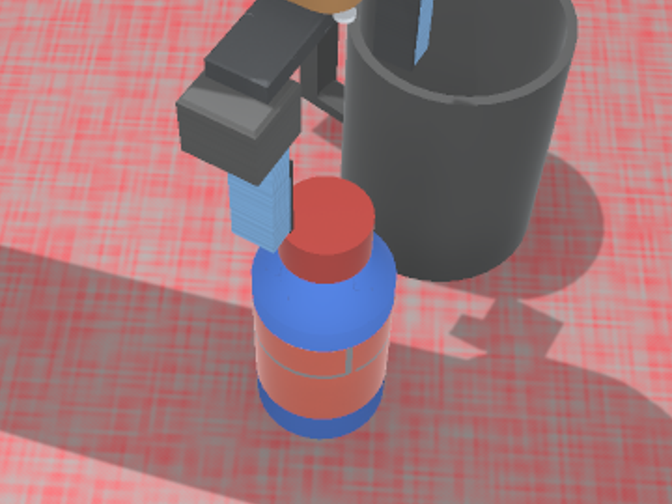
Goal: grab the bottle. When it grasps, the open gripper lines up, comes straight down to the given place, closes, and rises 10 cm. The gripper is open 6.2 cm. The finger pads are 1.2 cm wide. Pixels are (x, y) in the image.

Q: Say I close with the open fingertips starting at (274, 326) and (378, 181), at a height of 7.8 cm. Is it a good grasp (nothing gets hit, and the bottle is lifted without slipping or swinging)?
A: Yes
